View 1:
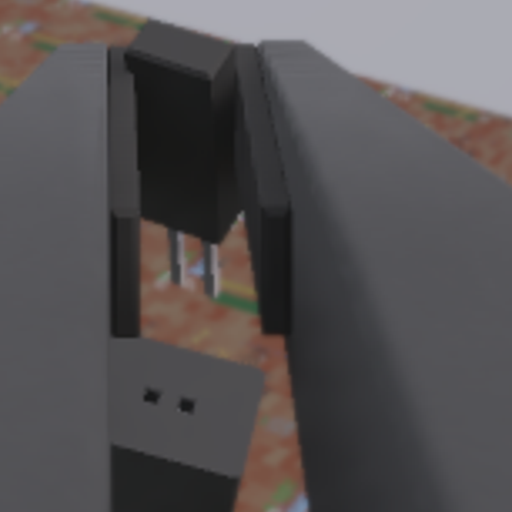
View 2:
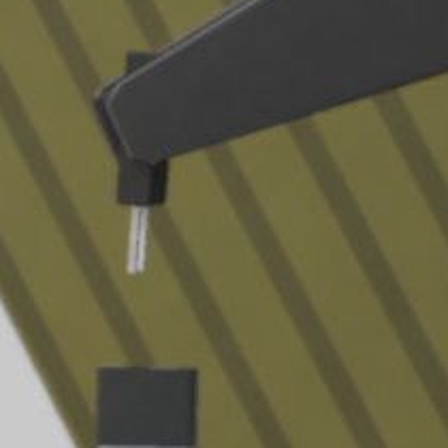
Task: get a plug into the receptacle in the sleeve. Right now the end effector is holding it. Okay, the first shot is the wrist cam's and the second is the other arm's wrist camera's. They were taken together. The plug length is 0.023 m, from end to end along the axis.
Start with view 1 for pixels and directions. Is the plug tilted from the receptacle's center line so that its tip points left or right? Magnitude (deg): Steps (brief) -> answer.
Tip at (195, 286)
20 mm back along its center line: (181, 77)
If it were straight, that would be at (241, 73)
The difference has a component of 57.4 px left
At about 15.74 px/mm, that's 57.4 / 15.74 = 3.6 mm
Its rear end leans asin(3.6 / 20) = 10° that way, so its tip points right
Answer: Right, 10°

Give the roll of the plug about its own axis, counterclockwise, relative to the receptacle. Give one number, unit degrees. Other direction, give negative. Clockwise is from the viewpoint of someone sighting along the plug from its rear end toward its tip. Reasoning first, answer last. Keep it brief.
Across its tip, its midline runs from (173, 278) to (217, 294)
Matched to the receptacle, that would run from (171, 283) to (219, 290)
So it's rolled about 14° clockwise
Answer: -14

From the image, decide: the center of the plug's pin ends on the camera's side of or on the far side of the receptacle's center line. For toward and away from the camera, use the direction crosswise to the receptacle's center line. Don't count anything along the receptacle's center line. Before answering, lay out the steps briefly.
View 1: tip at (195, 286), receptacle at (168, 400)
View 2: tip at (136, 271), receptacle at (149, 367)
Let g be the gap along the axis, d the offset away from view 1's camera, and s the offset to the right in view 1
s ≈ 0.2 mm
In view 1 it looks 7.7 mm out along the axis: 0.65 g + 0.76 d = 7.7
In view 2 it looks 10.1 mm out along the axis: 1.0 g = 10.1
Solving: g = 10.1 mm, d = 1.5 mm
Answer: Far side

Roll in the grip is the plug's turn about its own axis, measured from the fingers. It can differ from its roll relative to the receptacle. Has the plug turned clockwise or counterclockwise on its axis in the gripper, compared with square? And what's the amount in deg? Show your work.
Across its tip, its midline runs from (173, 278) to (217, 294)
Square in the fingers, that would run from (171, 288) to (219, 285)
So it's rolled about 28° clockwise
Answer: Clockwise, 28°

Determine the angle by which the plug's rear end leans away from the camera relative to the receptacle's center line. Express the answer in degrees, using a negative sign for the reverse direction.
-4

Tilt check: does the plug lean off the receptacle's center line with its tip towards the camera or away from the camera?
Away

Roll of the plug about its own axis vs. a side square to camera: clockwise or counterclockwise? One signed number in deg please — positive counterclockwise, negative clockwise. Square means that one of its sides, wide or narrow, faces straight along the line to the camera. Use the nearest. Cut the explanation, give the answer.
-29
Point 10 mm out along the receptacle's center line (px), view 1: (189, 303)
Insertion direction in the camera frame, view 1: [-0.13, 0.82, 0.56]
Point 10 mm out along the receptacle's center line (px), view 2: (150, 271)
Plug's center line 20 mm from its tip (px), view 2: (150, 79)
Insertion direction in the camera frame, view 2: [-0.02, 1.00, -0.04]
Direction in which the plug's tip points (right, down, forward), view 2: [-0.07, 0.99, 0.14]
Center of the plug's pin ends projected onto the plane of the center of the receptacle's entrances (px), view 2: (134, 366)
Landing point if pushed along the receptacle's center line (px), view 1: (174, 384)

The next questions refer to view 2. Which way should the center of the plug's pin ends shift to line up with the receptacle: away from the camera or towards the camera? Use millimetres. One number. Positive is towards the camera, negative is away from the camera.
0.2

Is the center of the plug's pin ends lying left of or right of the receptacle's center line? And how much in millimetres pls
Left, 1.5 mm

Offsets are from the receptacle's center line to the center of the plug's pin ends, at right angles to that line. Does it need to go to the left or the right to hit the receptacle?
right
